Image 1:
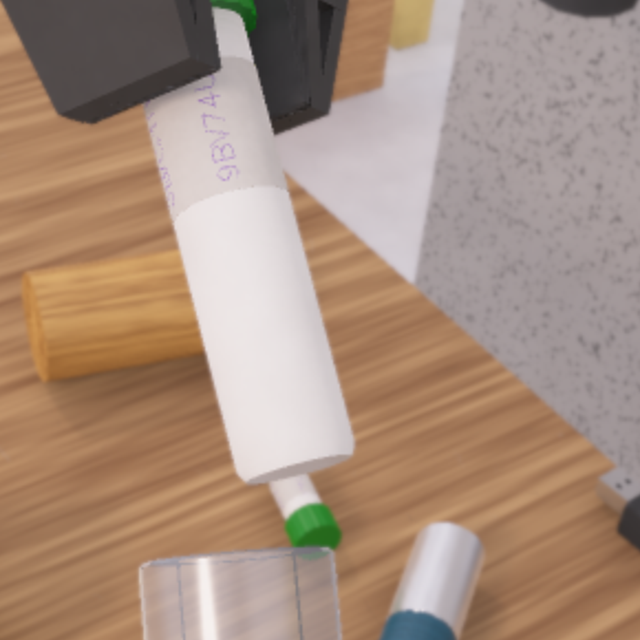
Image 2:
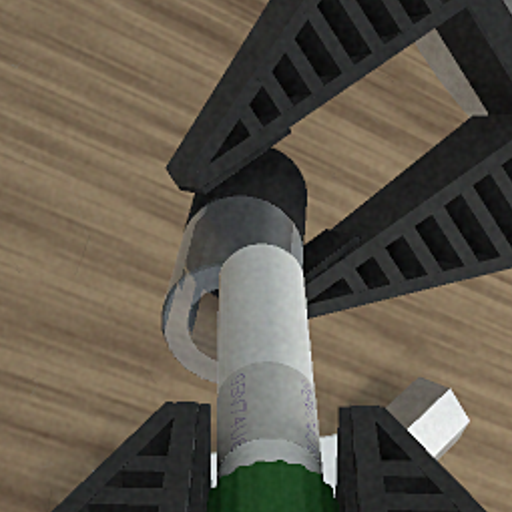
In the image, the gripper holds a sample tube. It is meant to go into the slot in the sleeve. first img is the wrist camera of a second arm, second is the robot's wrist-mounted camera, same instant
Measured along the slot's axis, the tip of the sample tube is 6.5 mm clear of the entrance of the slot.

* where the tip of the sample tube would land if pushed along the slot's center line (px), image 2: [263, 254]

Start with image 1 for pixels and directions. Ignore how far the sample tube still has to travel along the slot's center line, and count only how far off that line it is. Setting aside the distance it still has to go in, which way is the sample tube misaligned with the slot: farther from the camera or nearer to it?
Nearer

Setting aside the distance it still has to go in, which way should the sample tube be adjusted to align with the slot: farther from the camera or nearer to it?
Farther
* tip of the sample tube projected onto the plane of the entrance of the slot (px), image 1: [305, 544]
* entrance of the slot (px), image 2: [229, 325]
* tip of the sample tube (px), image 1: [298, 469]

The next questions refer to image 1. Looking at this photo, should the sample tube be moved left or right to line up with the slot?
It should be moved left.
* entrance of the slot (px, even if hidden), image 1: [235, 556]
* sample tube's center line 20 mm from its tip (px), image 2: [265, 378]
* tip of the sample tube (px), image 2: [260, 276]
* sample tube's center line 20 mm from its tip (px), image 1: [242, 251]

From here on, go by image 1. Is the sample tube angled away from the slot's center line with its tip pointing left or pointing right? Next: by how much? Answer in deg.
9 degrees right

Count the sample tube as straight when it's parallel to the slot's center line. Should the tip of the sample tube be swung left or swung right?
It should be swung left.
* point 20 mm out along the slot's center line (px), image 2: [215, 407]
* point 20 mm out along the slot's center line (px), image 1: [217, 345]

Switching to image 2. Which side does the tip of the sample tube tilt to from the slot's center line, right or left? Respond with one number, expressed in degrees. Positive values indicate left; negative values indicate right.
6

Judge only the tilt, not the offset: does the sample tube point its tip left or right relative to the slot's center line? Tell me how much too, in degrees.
6 degrees left

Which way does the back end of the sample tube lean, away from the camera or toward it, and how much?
Away from the camera, 7 degrees.
